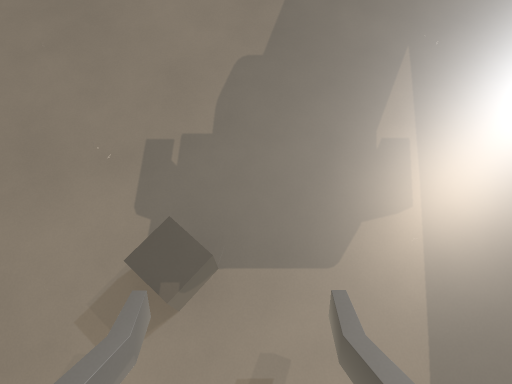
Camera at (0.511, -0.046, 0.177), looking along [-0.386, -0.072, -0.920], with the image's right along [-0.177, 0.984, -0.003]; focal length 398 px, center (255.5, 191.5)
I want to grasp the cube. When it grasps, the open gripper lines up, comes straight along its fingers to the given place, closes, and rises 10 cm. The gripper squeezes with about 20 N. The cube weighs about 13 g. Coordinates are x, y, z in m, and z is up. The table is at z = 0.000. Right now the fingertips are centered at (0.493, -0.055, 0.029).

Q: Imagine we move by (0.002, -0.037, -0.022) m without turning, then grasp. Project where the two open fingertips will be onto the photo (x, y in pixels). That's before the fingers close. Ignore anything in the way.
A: (76, 298) and (232, 298)

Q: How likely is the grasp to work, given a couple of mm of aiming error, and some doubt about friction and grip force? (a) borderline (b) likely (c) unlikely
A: c
